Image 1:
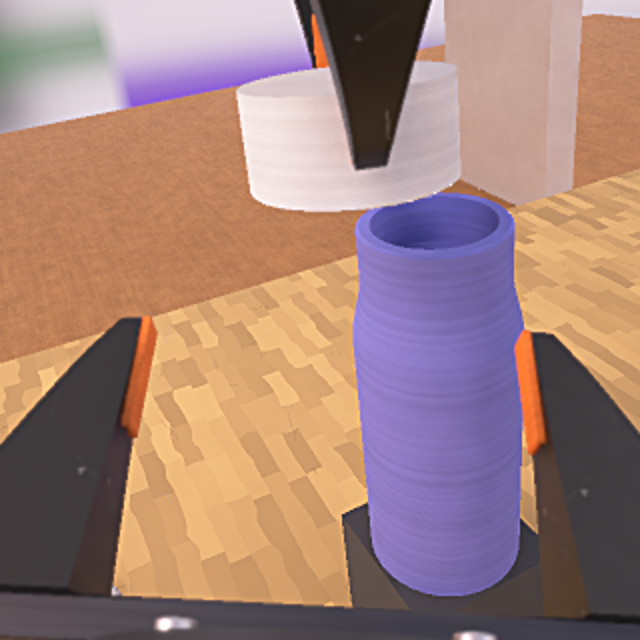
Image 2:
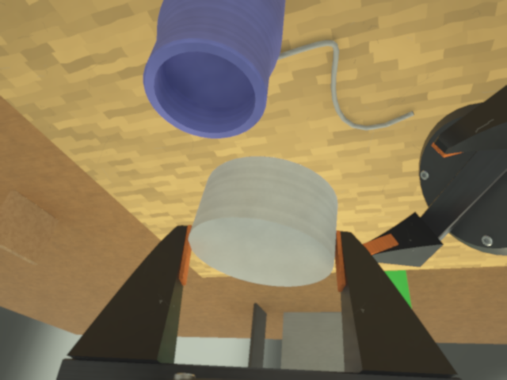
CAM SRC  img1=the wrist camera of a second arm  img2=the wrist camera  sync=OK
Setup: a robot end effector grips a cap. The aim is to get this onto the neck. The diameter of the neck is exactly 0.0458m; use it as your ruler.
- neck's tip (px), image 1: [433, 220]
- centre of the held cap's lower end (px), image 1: [354, 179]
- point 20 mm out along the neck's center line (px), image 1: [431, 155]
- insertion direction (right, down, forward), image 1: [0.10, 0.90, 0.43]
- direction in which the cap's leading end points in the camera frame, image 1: [0.11, 0.93, 0.34]
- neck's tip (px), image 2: [204, 97]
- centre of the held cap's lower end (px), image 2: [270, 199]
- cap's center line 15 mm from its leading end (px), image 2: [263, 233]
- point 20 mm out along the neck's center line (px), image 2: [194, 136]
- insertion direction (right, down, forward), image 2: [0.10, -0.81, 0.57]
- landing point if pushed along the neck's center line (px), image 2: [274, 148]
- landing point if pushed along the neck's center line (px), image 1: [362, 275]
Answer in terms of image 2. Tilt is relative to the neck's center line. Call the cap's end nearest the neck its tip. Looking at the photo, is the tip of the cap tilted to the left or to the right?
To the right.
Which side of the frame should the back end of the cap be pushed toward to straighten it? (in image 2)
Right
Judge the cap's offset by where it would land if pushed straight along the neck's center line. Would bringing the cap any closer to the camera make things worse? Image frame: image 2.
No
